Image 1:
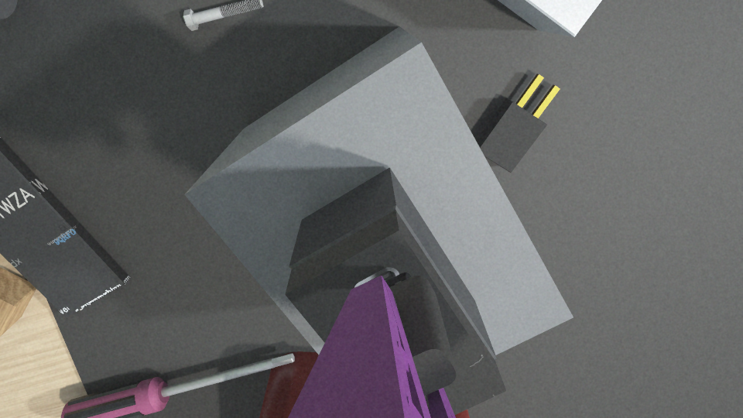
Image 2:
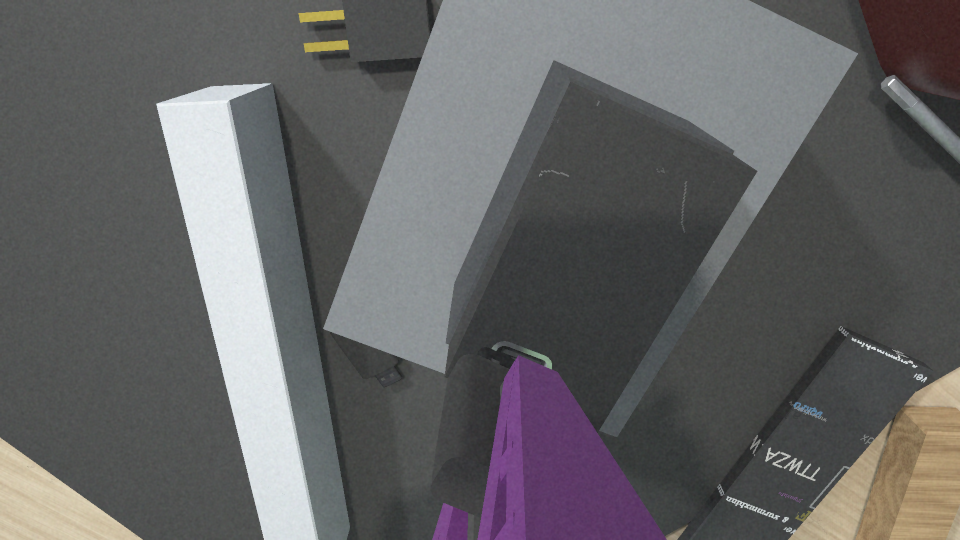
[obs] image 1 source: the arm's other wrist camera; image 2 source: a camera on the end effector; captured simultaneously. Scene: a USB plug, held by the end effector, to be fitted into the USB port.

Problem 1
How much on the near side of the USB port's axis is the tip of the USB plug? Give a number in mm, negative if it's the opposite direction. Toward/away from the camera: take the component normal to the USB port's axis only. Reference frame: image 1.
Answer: 1.3
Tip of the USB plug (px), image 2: (503, 361)
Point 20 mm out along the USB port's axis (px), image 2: (527, 442)
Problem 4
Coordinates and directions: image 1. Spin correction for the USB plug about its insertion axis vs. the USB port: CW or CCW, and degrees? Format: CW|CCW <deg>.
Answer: CCW 3
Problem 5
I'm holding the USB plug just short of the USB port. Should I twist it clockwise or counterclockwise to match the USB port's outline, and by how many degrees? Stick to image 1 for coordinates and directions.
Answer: Counterclockwise, 3 degrees.
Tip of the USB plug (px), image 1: (391, 283)
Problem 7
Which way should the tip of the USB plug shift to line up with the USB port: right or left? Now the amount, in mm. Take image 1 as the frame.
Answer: 3.0 mm left
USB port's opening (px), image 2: (521, 359)
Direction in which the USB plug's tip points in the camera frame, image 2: [0.05, -0.41, 0.91]
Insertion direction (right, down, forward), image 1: [-0.02, -0.39, 0.92]
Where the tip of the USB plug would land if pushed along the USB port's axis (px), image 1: (390, 276)
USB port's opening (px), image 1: (376, 283)
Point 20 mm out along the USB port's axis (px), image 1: (380, 347)
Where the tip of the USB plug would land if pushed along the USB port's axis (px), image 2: (502, 351)
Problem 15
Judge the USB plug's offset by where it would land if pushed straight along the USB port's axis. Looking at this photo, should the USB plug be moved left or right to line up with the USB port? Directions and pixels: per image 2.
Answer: It should be moved right.
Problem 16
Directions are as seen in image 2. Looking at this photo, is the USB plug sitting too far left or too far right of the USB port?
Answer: It's sitting too far left.
